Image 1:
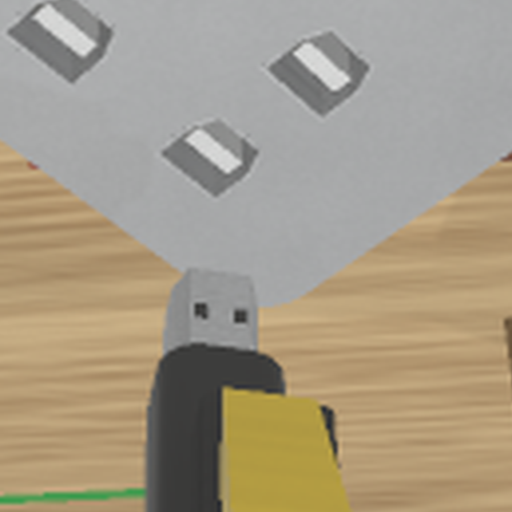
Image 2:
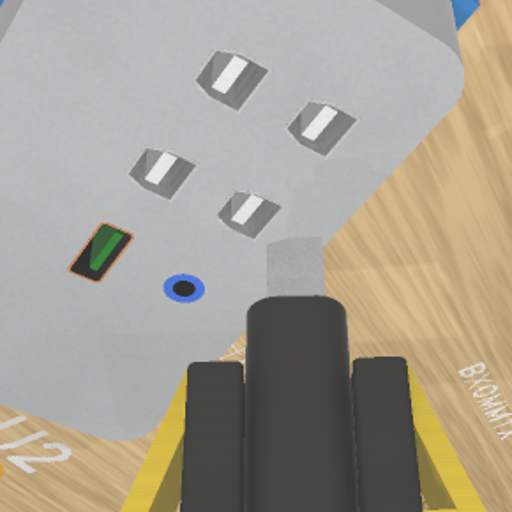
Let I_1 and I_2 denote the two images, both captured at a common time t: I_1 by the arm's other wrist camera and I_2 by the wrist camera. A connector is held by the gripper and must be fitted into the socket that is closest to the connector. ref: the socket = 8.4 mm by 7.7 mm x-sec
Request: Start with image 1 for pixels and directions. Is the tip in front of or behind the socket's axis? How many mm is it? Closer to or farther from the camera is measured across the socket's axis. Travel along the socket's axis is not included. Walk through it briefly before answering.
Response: Image 1: tip at (212, 298), socket at (213, 155)
Image 2: tip at (294, 258), socket at (319, 126)
Let g be the gap along the axis, d the offset away from image 1's camera, and s the offset to the right in image 1
s ≈ -0.1 mm
In image 1 it looks 13.0 mm out along the axis: 0.62 g + 0.78 d = 13.0
In image 2 it looks -4.2 mm across the axis (right is positive): 0.99 d - 0.15 s = -4.2
Solving: g = 26.3 mm, d = -4.3 mm
Answer: in front, 4.3 mm
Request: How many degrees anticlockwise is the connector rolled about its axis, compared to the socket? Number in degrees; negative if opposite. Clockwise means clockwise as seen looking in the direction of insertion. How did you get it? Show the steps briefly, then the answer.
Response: Across its tip, its midline runs from (170, 292) to (255, 304)
Matched to the socket, that would run from (181, 276) to (242, 320)
So it's rolled about 34° anticlockwise
Answer: 34
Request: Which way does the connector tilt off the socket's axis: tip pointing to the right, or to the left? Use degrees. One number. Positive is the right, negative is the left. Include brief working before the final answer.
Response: Tip at (212, 298)
10 mm back along its center line: (214, 376)
If it were straight, that would be at (213, 375)
The difference has a component of 0.9 px to the right
At about 11.27 px/mm, that's 0.9 / 11.27 = 0.1 mm
Its tail end leans asin(0.1 / 10) = 1° that way, so its tip points to the left
Answer: -1
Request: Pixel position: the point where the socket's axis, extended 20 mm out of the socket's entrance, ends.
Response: (214, 285)
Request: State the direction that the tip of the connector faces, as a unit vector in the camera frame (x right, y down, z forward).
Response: [-0.06, -0.77, 0.63]
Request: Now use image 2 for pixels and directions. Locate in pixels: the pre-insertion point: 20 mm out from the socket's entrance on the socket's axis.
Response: (324, 219)
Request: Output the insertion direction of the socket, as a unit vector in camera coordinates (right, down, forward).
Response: [-0.06, -0.78, 0.62]
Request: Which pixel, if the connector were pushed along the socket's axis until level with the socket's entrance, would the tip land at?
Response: (291, 132)
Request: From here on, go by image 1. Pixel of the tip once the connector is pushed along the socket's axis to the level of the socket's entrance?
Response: (211, 122)
